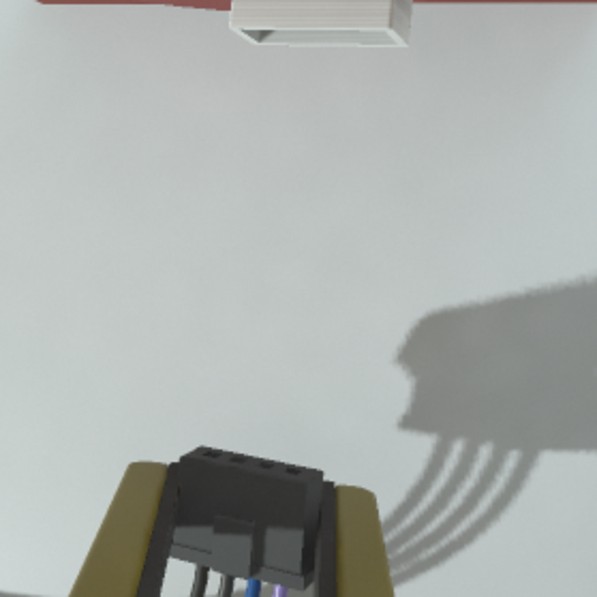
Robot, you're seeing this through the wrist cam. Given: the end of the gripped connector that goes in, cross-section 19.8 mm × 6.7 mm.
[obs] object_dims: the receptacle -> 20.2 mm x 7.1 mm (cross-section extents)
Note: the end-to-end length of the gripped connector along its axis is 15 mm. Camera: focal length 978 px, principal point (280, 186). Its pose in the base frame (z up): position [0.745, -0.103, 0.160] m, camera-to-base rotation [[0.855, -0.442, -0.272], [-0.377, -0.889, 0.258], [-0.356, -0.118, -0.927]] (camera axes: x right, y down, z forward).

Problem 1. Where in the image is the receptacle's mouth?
(318, 37)
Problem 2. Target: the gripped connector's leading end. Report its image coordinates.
(251, 462)
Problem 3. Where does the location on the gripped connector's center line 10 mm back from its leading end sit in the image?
(245, 531)
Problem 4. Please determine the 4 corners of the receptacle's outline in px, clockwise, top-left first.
(238, 29), (384, 30), (398, 44), (258, 42)
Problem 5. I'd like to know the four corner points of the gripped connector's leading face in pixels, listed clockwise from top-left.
(179, 455), (200, 444), (324, 470), (307, 482)
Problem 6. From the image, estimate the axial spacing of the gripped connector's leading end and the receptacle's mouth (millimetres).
59.2
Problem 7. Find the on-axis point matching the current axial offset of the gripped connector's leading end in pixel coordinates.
(271, 487)
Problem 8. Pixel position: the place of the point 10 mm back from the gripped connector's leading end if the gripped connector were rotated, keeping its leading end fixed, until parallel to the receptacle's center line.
(243, 534)
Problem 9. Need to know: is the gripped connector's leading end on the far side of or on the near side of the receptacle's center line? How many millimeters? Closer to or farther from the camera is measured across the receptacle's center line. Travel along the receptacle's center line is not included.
14.7 mm to the far side
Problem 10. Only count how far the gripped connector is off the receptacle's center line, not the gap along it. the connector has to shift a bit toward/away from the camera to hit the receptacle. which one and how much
toward, 14.7 mm
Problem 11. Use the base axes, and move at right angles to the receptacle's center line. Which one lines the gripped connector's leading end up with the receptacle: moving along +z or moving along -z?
+z
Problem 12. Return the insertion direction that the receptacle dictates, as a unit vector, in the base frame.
[0.50, 0.86, 0.00]
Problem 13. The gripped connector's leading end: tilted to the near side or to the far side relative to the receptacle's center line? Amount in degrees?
6° to the near side
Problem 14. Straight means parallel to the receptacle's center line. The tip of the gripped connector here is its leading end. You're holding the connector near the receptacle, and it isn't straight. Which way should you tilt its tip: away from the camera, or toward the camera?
away
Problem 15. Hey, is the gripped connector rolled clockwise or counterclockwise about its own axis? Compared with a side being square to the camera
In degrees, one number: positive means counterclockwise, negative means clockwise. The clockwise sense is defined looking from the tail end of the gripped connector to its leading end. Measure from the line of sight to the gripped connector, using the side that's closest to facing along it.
23
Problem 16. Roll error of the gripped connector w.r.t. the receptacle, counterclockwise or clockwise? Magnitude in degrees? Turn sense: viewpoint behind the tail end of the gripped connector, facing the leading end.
1° counterclockwise
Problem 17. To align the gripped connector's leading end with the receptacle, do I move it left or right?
Right
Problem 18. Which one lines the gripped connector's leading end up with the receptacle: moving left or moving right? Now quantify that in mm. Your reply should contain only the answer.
3.1 mm right
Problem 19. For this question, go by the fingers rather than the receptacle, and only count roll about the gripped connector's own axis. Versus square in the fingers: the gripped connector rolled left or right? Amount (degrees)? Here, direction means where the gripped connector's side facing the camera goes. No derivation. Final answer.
22° left
